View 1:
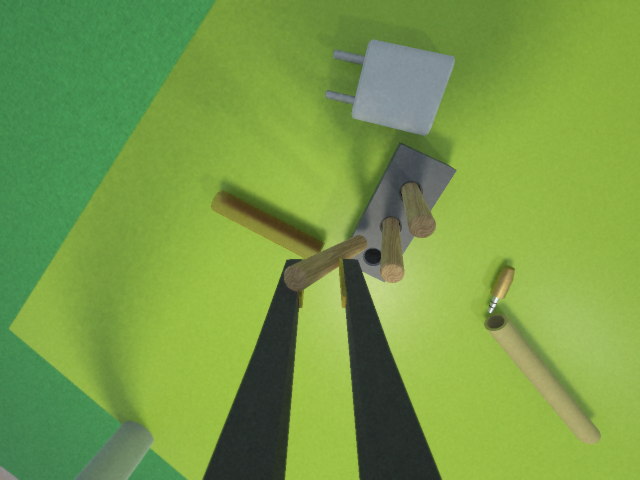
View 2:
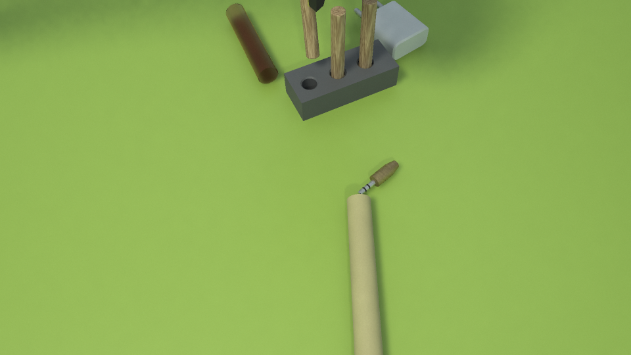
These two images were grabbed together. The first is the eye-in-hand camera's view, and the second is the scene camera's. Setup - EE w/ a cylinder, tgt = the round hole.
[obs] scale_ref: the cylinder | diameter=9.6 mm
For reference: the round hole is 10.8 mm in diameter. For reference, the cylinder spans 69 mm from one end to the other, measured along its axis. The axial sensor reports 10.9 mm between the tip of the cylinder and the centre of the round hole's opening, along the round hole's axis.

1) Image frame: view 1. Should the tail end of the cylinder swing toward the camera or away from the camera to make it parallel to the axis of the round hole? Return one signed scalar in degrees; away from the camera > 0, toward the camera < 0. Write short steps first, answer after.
Tip at (359, 243)
50 mm back along its center line: (319, 265)
If it were straight, that would be at (347, 291)
The difference has a component of 17.4 px toward the camera
At about 2.1 px/mm, that's 17.4 / 2.1 = 8.3 mm
Its tail end leans asin(8.3 / 50) = 10° that way, so its tip points away from the camera
So: 10
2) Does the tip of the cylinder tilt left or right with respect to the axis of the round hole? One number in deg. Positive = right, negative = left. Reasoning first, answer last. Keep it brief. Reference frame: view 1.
Tip at (359, 243)
50 mm back along its center line: (319, 265)
If it were straight, that would be at (347, 291)
The difference has a component of 32.2 px left
At about 2.45 px/mm, that's 32.2 / 2.45 = 13.1 mm
Its tail end leans asin(13.1 / 50) = 15° that way, so its tip points right
So: 15
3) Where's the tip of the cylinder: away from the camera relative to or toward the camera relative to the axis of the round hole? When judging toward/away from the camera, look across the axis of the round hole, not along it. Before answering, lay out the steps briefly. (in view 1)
View 1: tip at (359, 243), round hole at (373, 256)
View 2: tip at (313, 56), round hole at (309, 83)
Let g be the gap along the axis, d the offset away from view 1's camera, and s the offset to the right in view 1
s ≈ -9.2 mm
In view 1 it looks -6.9 mm out along the axis: 0.44 g + 0.89 d + 0.05 s = -6.9
In view 2 it looks 18.5 mm out along the axis: 0.68 g - 0.47 d - 0.56 s = 18.5
Solving: g = 10.9 mm, d = -12.6 mm
So: toward
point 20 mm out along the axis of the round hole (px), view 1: (371, 272)
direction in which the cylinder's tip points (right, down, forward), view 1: [0.45, -0.16, 0.88]
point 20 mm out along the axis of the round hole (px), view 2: (308, 62)
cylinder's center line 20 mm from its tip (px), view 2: (310, 29)
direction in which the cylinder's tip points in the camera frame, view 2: [0.09, 0.77, 0.64]
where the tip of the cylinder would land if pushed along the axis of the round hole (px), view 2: (313, 67)
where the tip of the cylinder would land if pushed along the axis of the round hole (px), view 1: (361, 236)
